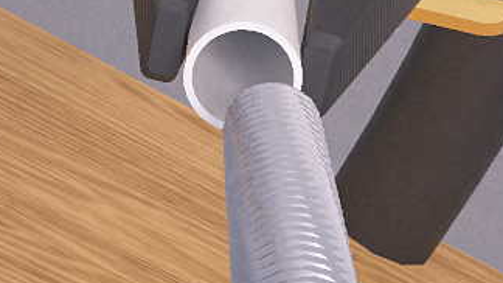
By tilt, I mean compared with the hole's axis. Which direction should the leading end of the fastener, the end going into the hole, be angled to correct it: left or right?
right

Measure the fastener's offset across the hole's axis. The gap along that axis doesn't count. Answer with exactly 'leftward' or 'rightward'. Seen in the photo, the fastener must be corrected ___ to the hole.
leftward

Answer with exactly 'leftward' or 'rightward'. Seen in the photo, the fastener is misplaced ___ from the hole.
rightward

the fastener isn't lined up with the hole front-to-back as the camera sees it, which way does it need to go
forward, toward the camera

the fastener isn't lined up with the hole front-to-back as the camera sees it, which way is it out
back, away from the camera

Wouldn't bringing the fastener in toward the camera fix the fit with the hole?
Yes
